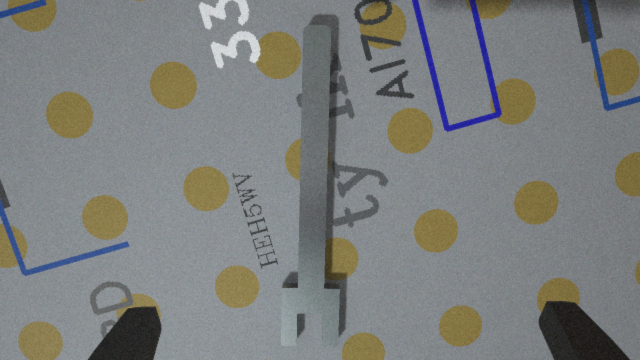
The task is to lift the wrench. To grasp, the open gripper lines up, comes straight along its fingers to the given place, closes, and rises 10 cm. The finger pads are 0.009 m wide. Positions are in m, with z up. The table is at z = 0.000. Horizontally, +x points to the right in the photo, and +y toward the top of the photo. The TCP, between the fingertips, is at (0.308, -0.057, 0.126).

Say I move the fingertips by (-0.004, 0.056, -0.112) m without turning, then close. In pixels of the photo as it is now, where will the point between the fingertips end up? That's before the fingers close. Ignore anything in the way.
(323, 102)

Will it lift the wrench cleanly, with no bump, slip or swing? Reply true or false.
false
